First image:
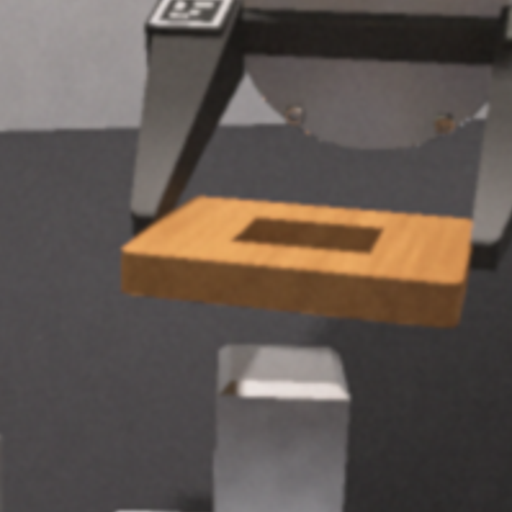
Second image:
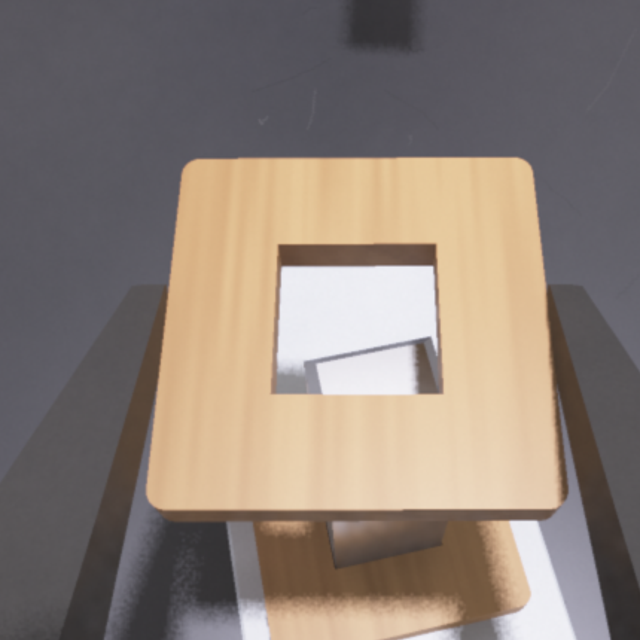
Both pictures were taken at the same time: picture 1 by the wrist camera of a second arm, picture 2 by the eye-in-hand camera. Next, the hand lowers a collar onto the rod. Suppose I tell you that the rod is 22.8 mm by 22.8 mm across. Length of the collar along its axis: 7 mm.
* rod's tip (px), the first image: [281, 363]
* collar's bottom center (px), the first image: [307, 274]
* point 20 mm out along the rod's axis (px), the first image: [286, 258]
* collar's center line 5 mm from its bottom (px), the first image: [309, 246]
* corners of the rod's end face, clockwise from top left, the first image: [229, 344], [329, 347], [337, 384], [230, 380]
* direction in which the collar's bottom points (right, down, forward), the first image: [-0.03, 0.97, 0.25]
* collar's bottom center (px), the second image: [357, 336]
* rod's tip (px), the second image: [383, 403]
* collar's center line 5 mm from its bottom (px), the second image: [357, 322]
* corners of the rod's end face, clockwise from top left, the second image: [316, 364], [423, 342], [453, 445], [338, 469]
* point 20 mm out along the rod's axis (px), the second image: [386, 349]
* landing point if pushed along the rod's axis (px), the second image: [357, 387]
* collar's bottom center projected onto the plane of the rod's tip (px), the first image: [302, 371]

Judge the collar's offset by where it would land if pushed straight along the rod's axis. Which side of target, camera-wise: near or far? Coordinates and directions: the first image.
Near.

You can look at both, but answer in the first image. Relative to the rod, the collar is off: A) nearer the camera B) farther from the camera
A

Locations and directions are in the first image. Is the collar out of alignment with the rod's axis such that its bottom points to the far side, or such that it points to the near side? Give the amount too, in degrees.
4 deg to the near side

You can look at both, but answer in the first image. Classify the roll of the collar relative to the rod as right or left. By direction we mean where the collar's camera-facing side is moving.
left

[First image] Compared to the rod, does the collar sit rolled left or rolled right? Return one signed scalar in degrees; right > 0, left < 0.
-12

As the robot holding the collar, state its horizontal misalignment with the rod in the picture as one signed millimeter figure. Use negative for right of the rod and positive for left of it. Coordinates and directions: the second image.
+4.4 mm

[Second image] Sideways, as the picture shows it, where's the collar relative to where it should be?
Too far left
